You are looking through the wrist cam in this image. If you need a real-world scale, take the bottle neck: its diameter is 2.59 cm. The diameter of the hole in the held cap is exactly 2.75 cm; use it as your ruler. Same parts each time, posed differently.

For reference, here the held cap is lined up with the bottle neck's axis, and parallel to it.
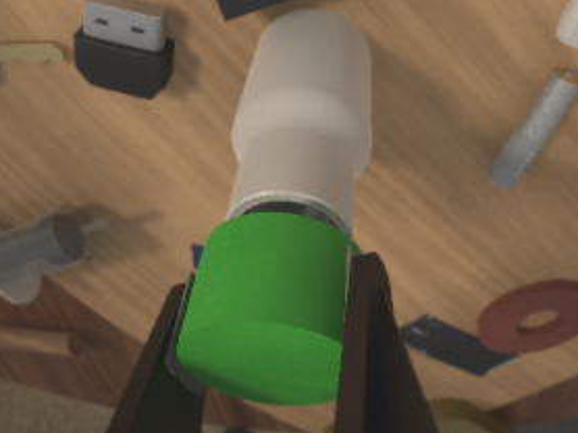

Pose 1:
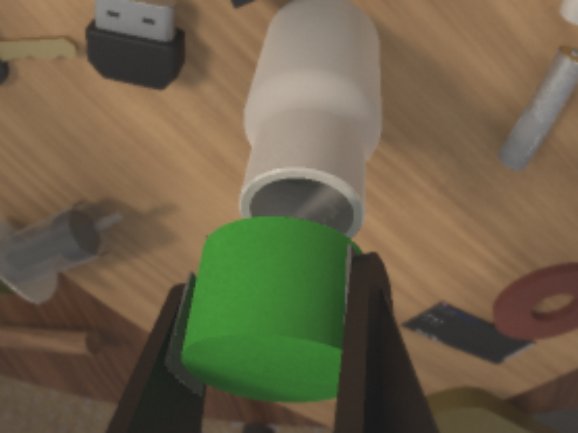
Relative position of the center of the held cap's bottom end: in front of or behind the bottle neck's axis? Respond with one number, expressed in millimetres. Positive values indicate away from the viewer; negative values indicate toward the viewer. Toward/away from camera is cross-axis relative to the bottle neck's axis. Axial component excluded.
+2

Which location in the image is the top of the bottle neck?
(301, 214)

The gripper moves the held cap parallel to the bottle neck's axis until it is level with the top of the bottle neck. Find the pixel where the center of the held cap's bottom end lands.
(289, 219)

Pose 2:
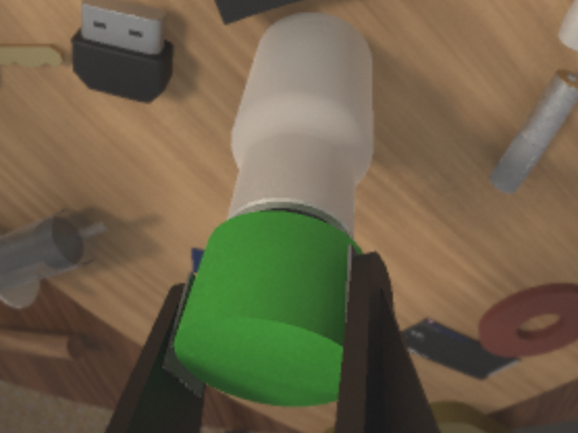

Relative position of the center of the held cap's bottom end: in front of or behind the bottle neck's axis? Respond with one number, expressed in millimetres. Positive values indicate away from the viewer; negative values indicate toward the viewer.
0

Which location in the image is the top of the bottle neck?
(288, 243)

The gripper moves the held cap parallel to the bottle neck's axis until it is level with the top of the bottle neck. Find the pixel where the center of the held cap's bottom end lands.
(289, 243)

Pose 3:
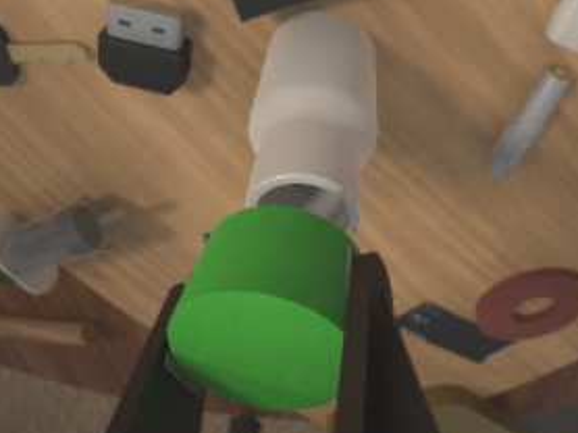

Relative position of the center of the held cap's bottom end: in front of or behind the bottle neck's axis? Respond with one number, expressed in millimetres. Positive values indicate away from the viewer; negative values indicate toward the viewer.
-6

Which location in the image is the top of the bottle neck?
(302, 216)

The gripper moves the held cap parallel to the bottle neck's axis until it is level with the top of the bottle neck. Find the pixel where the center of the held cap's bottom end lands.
(294, 198)

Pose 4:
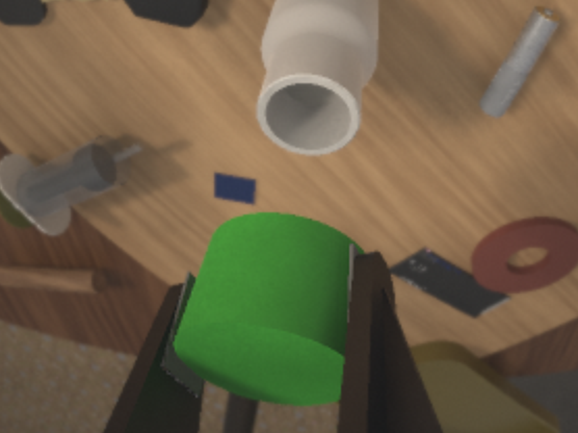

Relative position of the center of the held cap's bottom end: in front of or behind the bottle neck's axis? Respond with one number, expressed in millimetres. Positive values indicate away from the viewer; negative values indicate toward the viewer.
+2

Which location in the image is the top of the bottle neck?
(307, 117)

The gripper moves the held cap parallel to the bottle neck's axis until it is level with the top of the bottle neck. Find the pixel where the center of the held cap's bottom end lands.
(311, 124)

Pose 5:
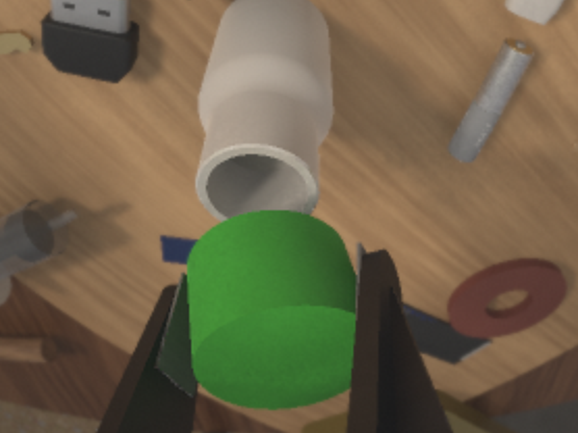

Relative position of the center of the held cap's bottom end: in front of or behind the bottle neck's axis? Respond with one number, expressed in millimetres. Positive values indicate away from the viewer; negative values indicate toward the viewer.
+6

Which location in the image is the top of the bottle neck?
(257, 192)

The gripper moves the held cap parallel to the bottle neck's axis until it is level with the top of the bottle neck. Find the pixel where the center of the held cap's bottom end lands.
(271, 214)

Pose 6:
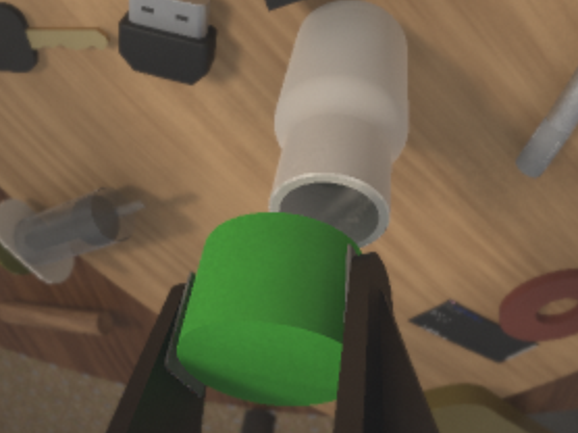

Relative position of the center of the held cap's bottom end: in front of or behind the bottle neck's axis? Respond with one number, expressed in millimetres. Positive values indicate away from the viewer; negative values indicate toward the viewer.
-1

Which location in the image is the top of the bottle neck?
(328, 216)

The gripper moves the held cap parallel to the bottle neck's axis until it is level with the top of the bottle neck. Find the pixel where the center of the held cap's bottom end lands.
(295, 207)

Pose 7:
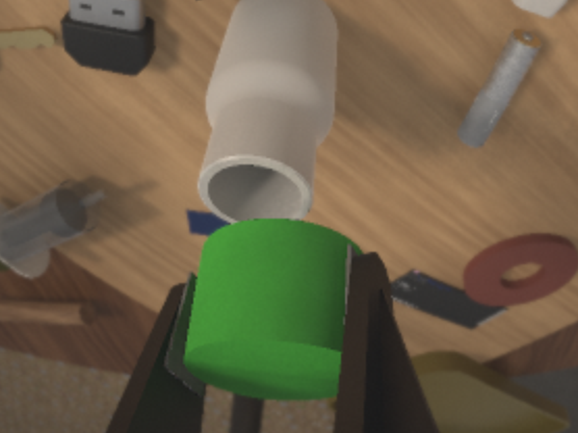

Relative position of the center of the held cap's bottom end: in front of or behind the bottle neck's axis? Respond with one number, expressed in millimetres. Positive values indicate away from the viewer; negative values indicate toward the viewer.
-6

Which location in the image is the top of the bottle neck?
(254, 196)

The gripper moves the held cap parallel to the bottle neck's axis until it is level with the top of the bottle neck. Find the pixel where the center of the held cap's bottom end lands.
(291, 185)
